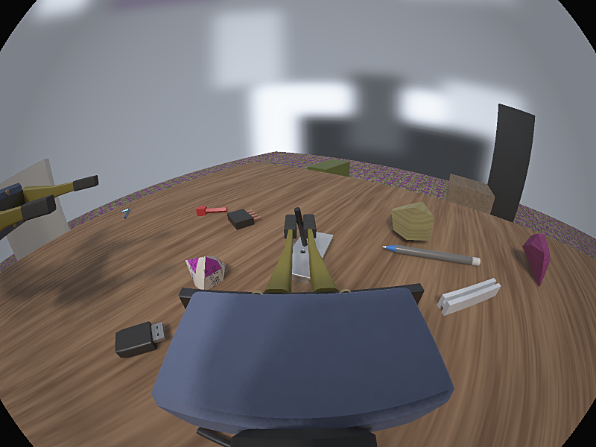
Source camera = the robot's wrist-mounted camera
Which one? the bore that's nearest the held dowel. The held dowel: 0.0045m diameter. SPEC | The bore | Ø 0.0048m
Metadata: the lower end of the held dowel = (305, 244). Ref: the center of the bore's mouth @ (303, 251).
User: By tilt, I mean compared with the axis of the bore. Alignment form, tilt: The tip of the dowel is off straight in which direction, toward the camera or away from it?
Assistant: The tip is off straight by 9.8° away from the camera.

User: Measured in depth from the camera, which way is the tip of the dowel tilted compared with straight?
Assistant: Away from the camera

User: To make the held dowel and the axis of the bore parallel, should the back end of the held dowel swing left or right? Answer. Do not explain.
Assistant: right

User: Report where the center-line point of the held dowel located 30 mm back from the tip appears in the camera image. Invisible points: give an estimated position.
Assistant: (298, 215)

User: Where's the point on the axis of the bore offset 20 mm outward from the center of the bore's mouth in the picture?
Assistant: (302, 231)

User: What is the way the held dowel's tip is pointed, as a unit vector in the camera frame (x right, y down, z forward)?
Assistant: [0.18, 0.78, 0.60]

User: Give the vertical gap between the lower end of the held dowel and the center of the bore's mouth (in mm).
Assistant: 9 mm

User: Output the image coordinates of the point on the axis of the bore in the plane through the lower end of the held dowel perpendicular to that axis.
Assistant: (303, 242)

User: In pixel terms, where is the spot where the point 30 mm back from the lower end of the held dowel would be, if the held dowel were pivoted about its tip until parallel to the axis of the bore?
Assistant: (304, 211)

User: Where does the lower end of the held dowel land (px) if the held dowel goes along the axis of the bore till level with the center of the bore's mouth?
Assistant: (305, 253)
